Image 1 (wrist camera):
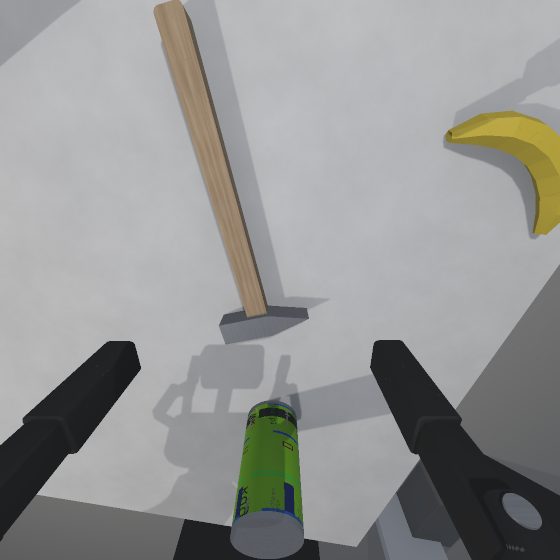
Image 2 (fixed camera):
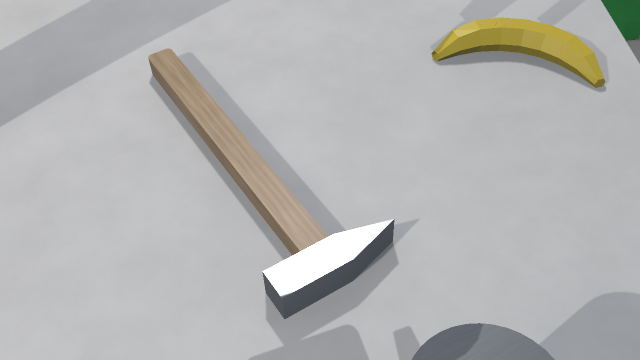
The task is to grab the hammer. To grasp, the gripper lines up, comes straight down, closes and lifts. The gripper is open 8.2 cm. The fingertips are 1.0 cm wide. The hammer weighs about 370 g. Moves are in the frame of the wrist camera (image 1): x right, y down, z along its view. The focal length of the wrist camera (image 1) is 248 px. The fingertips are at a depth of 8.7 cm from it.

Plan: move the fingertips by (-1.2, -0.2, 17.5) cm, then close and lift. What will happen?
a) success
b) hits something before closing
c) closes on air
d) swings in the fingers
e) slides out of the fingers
a

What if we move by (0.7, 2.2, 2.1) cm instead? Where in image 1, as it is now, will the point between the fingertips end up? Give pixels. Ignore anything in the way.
(276, 392)

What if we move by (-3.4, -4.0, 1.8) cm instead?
(177, 248)
